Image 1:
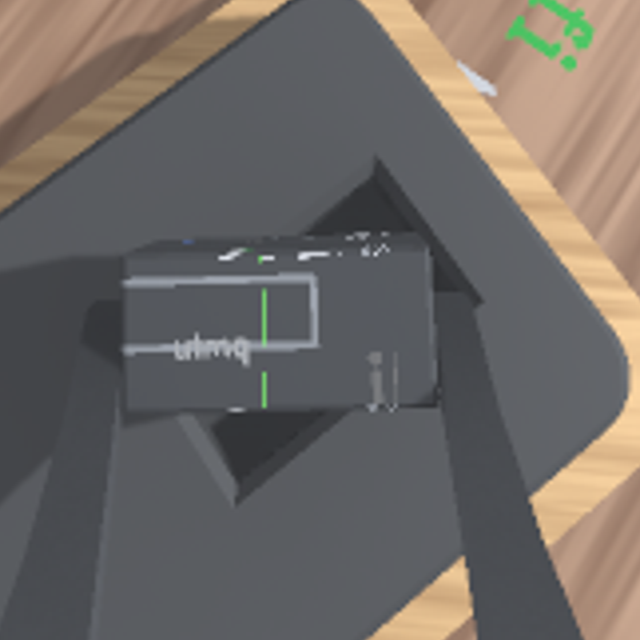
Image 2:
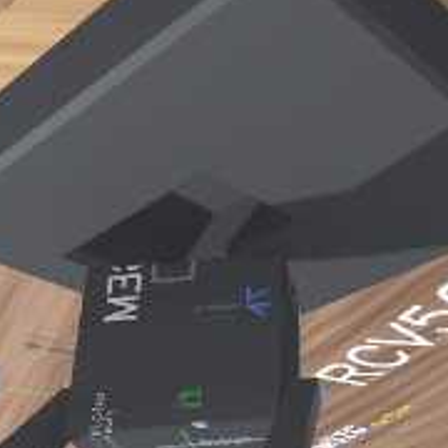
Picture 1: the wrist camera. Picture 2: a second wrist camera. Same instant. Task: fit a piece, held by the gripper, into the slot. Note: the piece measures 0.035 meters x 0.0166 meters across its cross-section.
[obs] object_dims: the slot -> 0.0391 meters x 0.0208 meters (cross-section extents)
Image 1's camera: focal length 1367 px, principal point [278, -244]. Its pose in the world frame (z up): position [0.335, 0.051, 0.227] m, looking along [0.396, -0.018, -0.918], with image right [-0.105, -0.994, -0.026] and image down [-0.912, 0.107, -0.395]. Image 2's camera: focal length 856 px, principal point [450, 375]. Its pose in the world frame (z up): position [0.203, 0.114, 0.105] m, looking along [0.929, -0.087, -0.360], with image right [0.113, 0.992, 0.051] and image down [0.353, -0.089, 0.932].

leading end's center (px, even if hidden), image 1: [289, 301]
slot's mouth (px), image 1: [308, 323]
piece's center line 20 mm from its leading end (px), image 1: [282, 317]
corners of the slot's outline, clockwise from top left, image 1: [149, 348], [373, 172], [465, 298], [236, 486]
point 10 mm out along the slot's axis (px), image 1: [307, 321]
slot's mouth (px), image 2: [184, 242]
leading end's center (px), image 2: [198, 284]
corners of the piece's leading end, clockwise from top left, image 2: [92, 268], [279, 252], [296, 299], [124, 314]
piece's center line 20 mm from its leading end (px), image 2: [191, 379]
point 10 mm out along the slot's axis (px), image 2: [181, 290]
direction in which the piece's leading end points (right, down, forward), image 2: [-0.08, -0.88, 0.46]
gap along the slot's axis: 0.76 cm
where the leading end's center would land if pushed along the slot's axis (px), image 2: [200, 248]
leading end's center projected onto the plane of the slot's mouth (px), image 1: [290, 303]
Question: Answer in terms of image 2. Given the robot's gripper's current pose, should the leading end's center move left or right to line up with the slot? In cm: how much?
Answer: 0.30 cm left
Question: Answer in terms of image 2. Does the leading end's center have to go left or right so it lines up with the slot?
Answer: left
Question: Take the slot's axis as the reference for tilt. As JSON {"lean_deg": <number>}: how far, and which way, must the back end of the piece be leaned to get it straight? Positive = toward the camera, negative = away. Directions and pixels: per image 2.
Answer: {"lean_deg": -7}
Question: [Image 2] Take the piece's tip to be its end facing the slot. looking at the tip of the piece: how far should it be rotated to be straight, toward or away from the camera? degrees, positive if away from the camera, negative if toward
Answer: -7°
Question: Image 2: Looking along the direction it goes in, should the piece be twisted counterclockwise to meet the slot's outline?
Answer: Yes.
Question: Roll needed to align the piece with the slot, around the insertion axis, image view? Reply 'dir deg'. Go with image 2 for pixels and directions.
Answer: ccw 35
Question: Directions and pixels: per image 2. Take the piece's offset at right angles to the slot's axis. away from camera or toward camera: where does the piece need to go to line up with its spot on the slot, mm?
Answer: toward camera, 1.6 mm
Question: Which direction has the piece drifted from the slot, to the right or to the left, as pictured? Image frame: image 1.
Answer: It has drifted to the left.
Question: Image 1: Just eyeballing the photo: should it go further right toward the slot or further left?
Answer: It should go further right.
